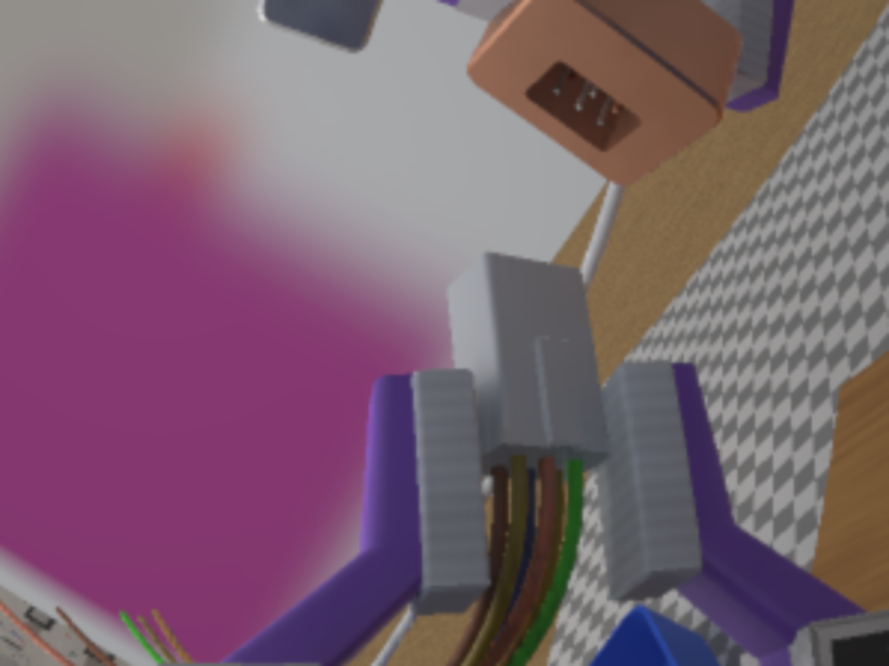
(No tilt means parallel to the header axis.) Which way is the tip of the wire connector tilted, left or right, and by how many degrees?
Left, 29 degrees
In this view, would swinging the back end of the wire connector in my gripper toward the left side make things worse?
No
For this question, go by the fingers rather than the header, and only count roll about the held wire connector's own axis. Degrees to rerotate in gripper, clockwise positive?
-20°
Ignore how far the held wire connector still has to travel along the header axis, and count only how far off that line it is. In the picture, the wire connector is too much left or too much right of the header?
Too much right
